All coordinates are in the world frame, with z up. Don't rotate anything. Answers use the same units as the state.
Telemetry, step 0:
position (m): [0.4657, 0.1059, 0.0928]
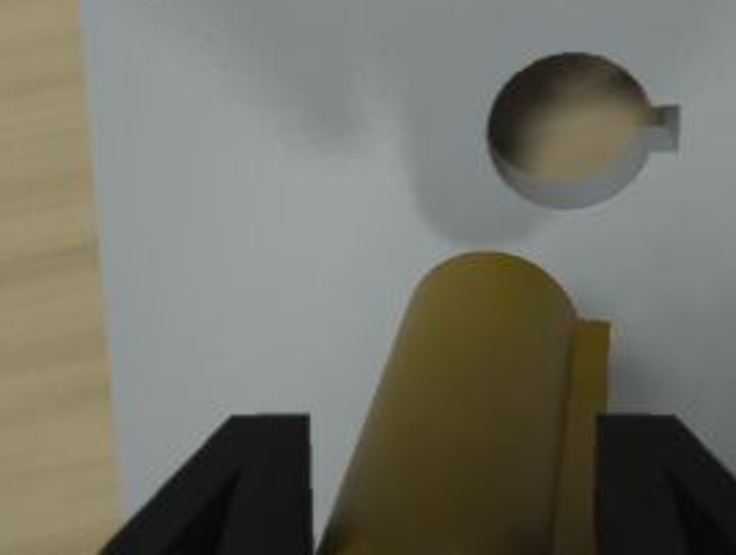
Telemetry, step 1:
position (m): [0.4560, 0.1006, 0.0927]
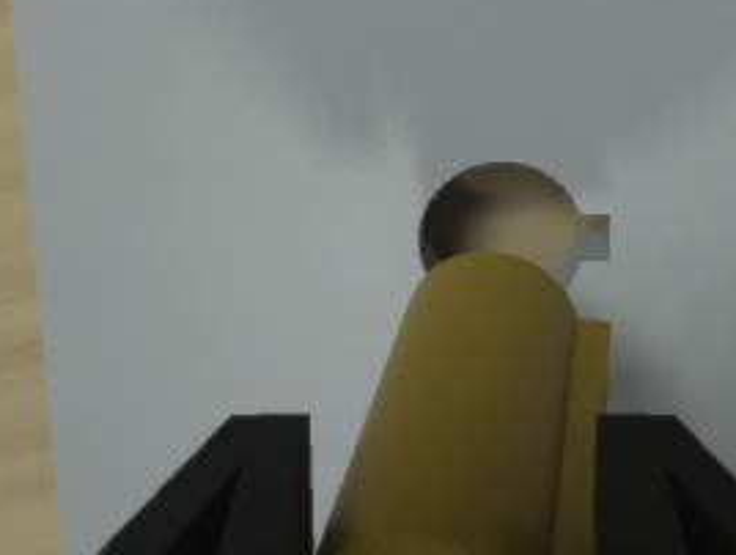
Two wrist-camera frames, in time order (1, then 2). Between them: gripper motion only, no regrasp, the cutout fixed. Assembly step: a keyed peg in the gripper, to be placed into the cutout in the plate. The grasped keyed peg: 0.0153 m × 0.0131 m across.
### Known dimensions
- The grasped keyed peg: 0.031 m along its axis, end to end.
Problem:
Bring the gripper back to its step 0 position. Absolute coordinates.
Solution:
[0.4657, 0.1059, 0.0928]

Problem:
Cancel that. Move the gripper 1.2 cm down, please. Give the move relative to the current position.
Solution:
[0.0000, 0.0000, -0.0120]
